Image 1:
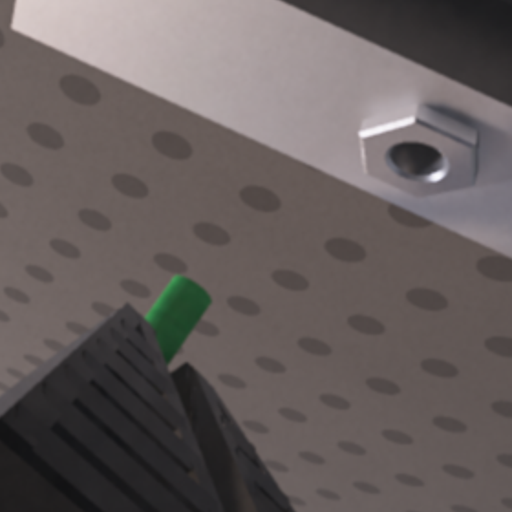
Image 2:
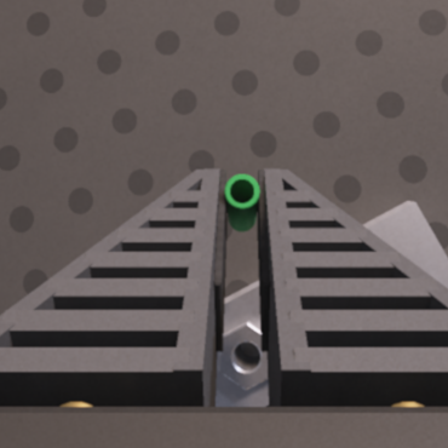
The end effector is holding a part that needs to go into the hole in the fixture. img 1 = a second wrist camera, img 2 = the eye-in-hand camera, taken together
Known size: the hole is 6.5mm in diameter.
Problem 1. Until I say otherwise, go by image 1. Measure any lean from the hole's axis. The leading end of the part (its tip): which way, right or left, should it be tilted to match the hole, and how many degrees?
Left, 13.5°

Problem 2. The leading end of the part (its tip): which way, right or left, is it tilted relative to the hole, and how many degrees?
Right, 13.5°

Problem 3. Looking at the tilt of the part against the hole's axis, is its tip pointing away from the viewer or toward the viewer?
Toward

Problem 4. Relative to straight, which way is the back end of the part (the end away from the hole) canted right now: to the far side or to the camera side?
Far side

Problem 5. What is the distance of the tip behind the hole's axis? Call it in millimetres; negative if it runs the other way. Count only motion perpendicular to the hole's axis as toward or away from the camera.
24.7

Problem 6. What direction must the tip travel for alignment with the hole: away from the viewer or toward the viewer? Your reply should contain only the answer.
Toward

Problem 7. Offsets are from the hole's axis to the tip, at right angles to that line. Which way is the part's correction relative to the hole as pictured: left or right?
Right

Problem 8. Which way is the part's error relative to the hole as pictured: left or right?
Left
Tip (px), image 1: (192, 290)
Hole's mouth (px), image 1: (416, 162)
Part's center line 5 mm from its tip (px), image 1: (172, 318)
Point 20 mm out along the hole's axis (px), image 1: (379, 302)
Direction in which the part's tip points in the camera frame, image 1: [0.56, -0.73, 0.38]
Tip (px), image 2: (242, 217)
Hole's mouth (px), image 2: (246, 356)
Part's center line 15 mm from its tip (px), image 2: (242, 205)
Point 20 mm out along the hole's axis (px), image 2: (234, 382)
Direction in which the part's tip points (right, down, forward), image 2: [0.00, 0.36, 0.93]
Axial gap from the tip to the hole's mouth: 13.6 mm
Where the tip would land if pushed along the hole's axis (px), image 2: (249, 215)
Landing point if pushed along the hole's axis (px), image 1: (222, 212)
